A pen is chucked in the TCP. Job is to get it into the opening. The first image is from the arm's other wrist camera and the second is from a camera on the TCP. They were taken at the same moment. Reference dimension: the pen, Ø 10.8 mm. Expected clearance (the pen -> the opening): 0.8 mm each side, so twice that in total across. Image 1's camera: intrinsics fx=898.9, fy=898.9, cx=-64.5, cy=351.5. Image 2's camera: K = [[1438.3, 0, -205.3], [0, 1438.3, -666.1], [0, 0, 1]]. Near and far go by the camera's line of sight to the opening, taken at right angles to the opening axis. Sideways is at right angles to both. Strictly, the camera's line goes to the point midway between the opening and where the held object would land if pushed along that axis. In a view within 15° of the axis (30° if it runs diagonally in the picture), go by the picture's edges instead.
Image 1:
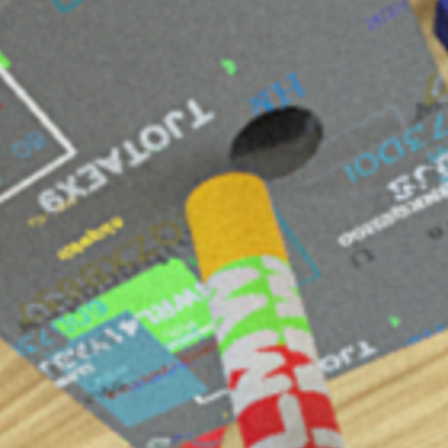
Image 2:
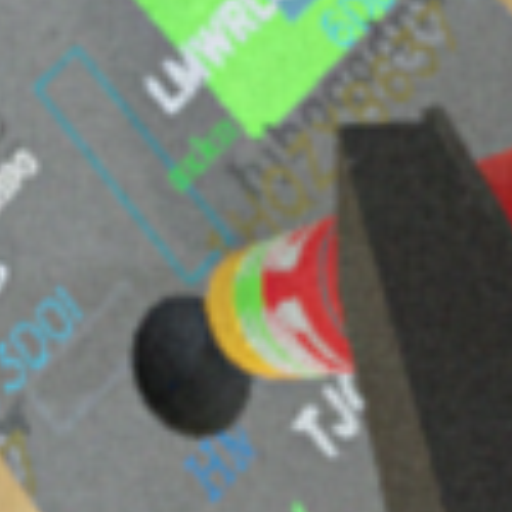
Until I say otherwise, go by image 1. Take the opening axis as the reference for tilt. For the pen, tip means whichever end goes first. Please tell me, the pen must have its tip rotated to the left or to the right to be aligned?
To the left.

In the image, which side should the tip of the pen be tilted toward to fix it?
Left

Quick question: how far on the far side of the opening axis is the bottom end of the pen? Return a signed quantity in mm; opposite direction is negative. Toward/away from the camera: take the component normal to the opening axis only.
1.0

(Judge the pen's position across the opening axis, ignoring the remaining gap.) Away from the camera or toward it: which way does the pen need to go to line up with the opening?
toward

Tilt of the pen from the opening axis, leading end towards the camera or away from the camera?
towards

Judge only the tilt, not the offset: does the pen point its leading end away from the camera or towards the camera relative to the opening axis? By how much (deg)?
towards, 8°
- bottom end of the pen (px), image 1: [224, 195]
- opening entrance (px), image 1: [276, 144]
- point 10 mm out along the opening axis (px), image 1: [298, 192]
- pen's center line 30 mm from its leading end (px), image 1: [276, 385]
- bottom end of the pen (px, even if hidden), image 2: [259, 311]
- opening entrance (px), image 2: [191, 365]
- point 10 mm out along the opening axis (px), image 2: [211, 384]
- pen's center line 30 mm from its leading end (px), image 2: [331, 297]
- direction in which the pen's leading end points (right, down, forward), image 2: [0.05, 0.59, 0.81]
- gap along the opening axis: 3.9 mm
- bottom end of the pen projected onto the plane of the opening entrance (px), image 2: [250, 306]
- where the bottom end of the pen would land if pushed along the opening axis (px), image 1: [217, 176]

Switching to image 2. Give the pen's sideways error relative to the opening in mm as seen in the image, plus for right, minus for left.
+6.9 mm

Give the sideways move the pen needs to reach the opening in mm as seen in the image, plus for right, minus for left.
-6.9 mm
